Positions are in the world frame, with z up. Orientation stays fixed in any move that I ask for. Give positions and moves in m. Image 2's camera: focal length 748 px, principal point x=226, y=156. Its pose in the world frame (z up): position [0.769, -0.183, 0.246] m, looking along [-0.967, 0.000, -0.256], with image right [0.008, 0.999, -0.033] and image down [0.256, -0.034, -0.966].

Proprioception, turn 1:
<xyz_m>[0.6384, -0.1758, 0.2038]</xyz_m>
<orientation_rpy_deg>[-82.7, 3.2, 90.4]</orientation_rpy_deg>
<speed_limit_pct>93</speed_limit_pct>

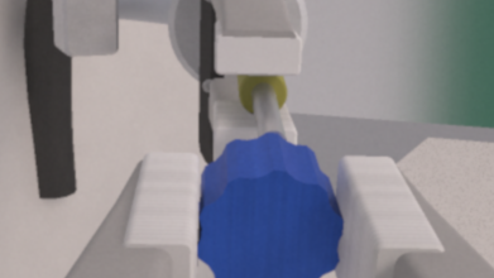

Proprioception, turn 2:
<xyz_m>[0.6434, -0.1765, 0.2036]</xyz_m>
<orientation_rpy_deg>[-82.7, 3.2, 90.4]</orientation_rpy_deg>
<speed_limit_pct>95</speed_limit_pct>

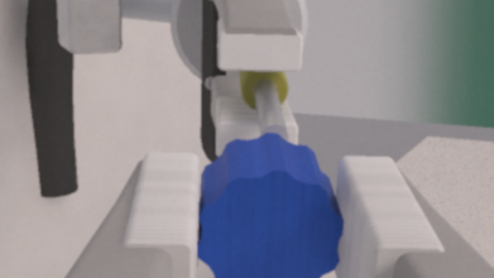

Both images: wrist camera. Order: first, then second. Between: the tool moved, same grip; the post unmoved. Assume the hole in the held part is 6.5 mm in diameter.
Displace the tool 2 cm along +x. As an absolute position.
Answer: [0.6634, -0.1765, 0.2036]

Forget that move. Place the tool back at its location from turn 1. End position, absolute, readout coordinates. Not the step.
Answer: [0.6384, -0.1758, 0.2038]

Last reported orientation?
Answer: [-82.7, 3.2, 90.4]
